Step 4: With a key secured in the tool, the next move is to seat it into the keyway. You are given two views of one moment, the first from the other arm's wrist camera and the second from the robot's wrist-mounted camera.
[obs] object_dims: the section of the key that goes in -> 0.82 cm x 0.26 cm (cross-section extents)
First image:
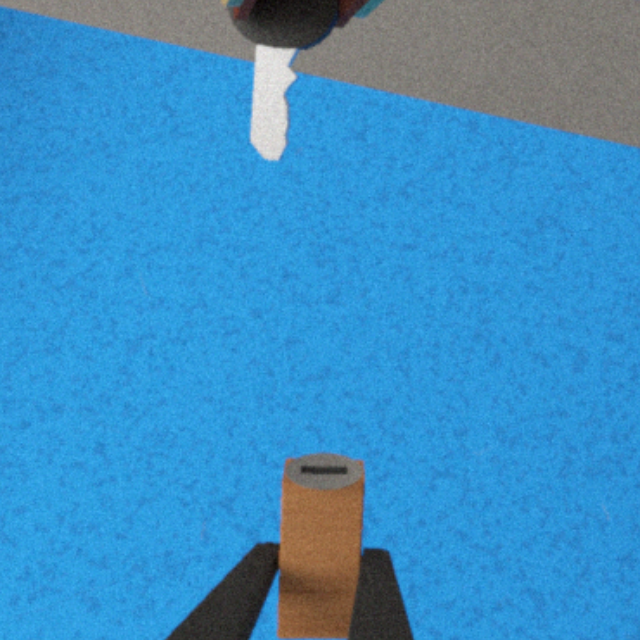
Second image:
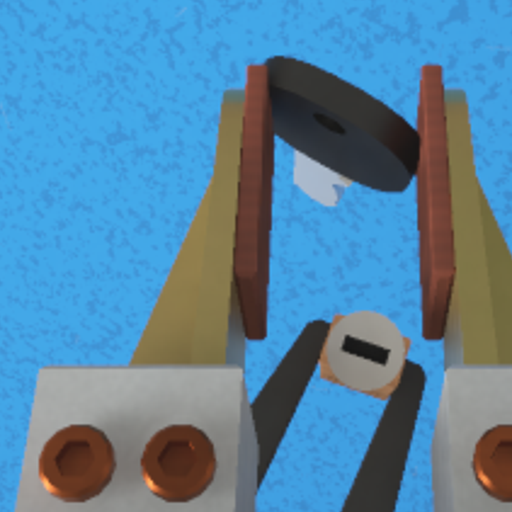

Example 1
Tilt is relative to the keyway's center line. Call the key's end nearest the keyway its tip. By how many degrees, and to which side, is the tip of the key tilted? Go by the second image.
2° to the left

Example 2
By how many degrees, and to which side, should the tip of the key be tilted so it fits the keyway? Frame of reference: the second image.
2° to the right

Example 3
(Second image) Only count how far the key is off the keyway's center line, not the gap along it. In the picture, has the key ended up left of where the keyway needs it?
Yes

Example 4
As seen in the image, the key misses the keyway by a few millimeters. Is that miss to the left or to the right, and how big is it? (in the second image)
To the left, 8 mm

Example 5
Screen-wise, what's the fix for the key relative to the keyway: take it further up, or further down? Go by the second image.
Take it further down on the screen.

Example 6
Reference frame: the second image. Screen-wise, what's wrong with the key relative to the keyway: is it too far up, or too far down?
It's too far up on the screen.

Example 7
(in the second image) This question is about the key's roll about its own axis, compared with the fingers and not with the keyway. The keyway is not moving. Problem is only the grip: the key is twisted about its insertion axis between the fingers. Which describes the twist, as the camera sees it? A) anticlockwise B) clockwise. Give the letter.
B

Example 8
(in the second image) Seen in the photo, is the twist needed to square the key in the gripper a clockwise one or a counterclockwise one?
It's a counterclockwise twist.

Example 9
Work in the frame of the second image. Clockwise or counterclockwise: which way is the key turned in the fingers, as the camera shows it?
clockwise

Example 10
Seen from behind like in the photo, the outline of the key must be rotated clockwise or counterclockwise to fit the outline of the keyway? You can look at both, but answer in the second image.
counterclockwise

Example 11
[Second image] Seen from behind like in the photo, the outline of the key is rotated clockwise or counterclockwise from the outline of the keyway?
clockwise

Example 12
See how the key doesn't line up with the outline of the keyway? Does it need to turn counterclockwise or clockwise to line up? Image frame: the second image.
counterclockwise
